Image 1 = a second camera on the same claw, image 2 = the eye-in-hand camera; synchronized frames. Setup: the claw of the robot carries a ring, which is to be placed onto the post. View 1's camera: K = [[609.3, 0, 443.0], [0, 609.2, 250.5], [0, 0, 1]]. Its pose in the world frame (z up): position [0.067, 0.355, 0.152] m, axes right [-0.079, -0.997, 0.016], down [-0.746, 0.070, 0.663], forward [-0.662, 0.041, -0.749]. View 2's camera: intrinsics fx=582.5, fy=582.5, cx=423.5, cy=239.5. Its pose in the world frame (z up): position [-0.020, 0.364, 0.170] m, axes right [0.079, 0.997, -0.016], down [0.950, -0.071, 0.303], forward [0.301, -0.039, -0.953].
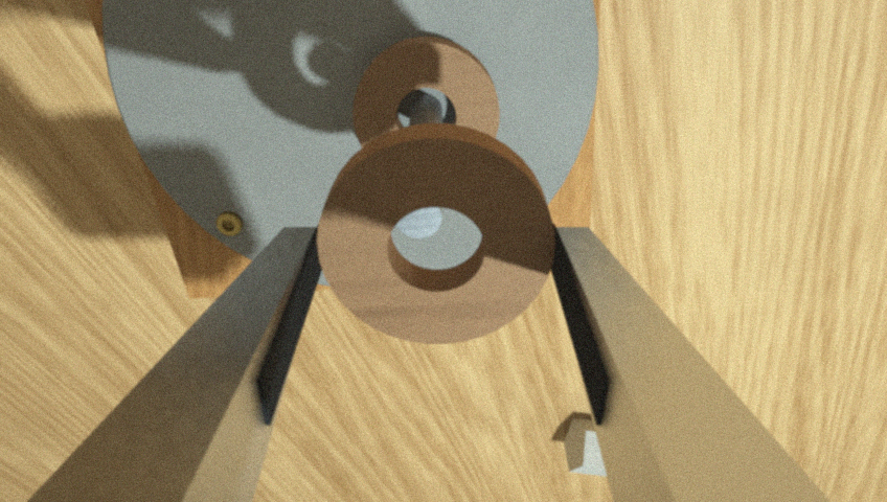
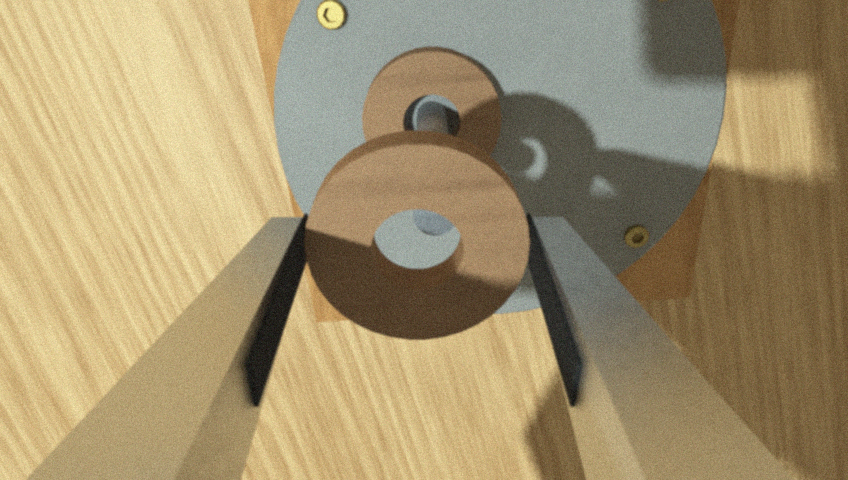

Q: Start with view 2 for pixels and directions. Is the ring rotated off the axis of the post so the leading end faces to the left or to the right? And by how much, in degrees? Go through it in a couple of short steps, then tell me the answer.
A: Leading end at (417, 231)
10 mm back along its center line: (417, 262)
If it were straight, that would be at (416, 263)
The difference has a component of 0.4 px to the right
At about 6.67 px/mm, that's 0.4 / 6.67 = 0.1 mm
Its tail end leans asin(0.1 / 10) = 1° that way, so its leading end points to the left
=> left, 1°

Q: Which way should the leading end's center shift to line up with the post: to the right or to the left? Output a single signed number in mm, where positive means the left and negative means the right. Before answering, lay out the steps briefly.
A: Leading end at (417, 231), post at (435, 216)
Gap along the axis ≈ 4.9 mm
Pushed straight on, it lands at (417, 218)
Its miss has a component of 17.6 px to the left
Scale that way ≈ 5.8 px/mm
Offset = 17.6 / 5.8 = 3.0 mm
=> -3.0

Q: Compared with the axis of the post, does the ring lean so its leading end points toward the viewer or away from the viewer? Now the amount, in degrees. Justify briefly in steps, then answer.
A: Leading end at (417, 231)
10 mm back along its center line: (417, 262)
If it were straight, that would be at (416, 263)
The difference has a component of 0.2 px toward the viewer
At about 5.71 px/mm, that's 0.2 / 5.71 = 0.0 mm
Its tail end leans asin(0.0 / 10) = 0° that way
=> 0°

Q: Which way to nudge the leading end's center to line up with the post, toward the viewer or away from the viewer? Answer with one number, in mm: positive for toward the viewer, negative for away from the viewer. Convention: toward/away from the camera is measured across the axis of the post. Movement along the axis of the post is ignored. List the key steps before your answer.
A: View 2: leading end at (417, 231), post at (435, 216)
View 1: leading end at (436, 230), post at (418, 217)
Let g be the gap along the axis, d the offset away from view 2's camera, and s the offset to the right in view 2
s ≈ -3.0 mm
In view 2 it looks 2.4 mm out along the axis: 0.45 g + 0.89 d + 0.03 s = 2.4
In view 1 it looks 1.7 mm out along the axis: 0.46 g - 0.89 d + 0.09 s = 1.7
Solving: g = 4.9 mm, d = 0.3 mm
=> 0.3

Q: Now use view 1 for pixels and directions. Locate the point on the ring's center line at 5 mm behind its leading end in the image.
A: (436, 246)

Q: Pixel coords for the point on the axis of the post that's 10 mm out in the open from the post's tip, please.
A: (416, 248)

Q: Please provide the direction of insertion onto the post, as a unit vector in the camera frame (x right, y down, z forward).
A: [0.00, -0.50, 0.86]

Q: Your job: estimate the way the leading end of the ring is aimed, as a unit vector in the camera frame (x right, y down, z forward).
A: [0.01, -0.51, 0.86]

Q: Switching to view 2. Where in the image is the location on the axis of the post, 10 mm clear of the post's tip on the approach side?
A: (436, 244)

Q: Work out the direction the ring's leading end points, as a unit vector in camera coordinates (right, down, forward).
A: [-0.01, -0.48, 0.88]

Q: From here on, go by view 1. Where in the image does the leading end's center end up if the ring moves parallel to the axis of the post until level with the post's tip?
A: (437, 216)
